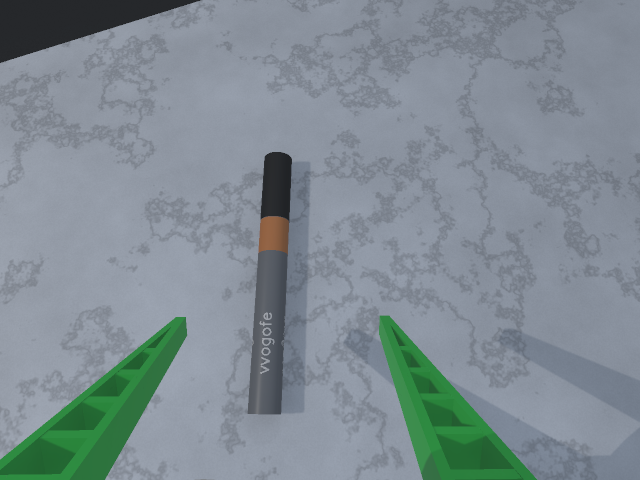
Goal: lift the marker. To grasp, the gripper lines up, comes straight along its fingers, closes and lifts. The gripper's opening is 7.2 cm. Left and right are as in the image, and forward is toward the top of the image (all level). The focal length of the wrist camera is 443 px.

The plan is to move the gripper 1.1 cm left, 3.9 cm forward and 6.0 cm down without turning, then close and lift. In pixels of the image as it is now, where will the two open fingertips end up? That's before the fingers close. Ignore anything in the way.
[203, 272] and [339, 271]

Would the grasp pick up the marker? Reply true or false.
true
